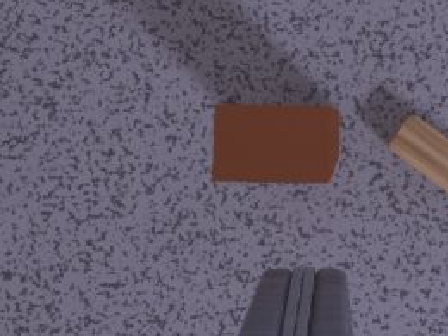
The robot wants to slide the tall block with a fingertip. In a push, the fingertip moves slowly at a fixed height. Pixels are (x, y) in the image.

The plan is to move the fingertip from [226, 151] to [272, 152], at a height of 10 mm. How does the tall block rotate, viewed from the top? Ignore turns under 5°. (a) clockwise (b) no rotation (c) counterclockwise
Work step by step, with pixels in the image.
In the image, it goes mostly right.
The center of mass is at [292, 137]. Projected to the push's height, it's at [303, 133].
The push's line passes below the center of mass.
Pushing right, below the center of mass, turns it counterclockwise.
Answer: c
